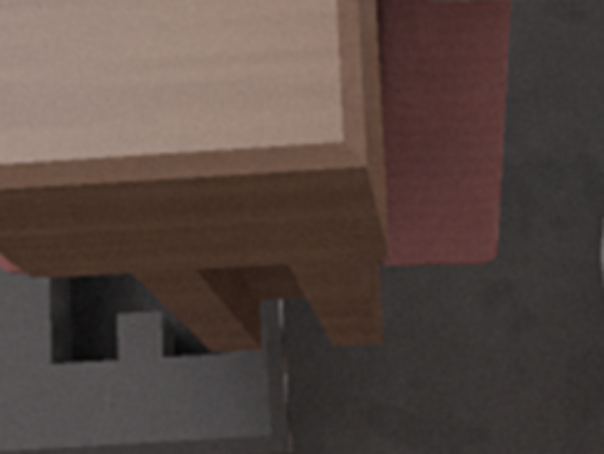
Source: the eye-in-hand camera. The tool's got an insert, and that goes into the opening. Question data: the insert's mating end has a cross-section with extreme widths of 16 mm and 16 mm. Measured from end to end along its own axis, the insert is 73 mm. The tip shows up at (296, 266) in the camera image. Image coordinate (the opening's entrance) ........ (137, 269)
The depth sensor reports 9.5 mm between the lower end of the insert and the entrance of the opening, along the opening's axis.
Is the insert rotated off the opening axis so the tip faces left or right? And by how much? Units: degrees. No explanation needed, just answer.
6° right

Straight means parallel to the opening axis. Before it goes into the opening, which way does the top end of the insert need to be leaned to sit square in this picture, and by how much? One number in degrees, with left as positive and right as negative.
-6°

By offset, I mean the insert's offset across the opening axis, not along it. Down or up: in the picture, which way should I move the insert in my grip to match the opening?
up

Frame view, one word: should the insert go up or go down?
up

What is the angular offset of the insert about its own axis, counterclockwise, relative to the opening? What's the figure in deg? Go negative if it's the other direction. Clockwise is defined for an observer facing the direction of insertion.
-1

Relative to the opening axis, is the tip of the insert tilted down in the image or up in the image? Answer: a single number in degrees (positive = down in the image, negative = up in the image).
5

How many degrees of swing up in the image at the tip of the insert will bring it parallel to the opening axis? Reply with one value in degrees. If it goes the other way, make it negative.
5
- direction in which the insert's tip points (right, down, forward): [0.14, 0.33, 0.93]
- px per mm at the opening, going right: 9.7
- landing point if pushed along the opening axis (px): (296, 278)
